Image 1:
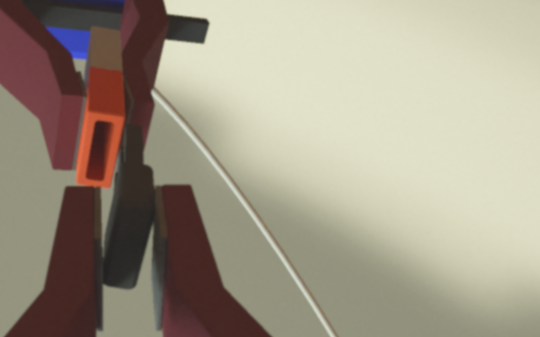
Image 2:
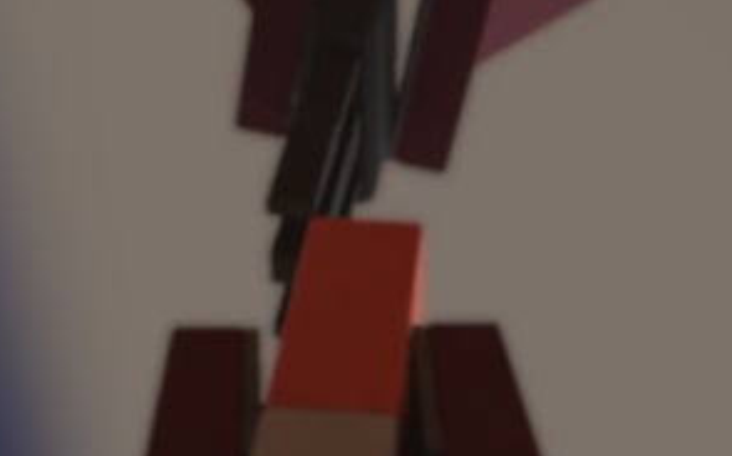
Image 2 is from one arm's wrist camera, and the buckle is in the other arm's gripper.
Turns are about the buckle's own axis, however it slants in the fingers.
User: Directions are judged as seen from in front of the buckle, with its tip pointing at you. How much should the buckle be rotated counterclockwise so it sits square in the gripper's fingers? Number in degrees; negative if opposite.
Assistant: -11
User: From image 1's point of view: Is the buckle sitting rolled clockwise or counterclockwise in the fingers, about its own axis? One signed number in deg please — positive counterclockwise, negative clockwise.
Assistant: -11
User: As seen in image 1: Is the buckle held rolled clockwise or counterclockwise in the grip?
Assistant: clockwise
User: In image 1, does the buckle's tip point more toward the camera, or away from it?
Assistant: away
